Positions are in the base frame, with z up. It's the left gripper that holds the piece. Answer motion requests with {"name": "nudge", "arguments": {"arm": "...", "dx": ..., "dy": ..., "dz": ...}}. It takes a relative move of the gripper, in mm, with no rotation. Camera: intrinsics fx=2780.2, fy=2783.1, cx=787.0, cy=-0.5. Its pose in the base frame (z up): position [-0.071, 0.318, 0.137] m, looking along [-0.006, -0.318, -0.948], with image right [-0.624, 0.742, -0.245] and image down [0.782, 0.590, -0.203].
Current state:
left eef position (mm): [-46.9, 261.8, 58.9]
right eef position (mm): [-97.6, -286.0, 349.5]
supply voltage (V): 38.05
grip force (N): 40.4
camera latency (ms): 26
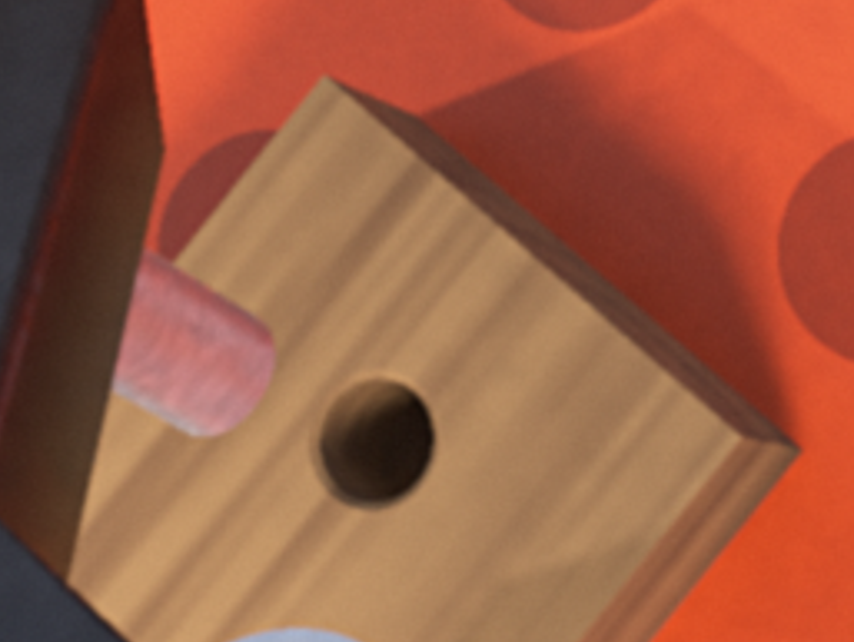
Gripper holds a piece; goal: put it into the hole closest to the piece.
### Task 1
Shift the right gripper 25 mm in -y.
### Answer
{"name": "nudge", "arguments": {"arm": "right", "dx": 0.0, "dy": -25.0, "dz": 0.0}}

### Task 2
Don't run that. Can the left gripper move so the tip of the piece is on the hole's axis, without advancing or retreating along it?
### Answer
{"name": "nudge", "arguments": {"arm": "left", "dx": 3.0, "dy": -1.4, "dz": 0.0}}
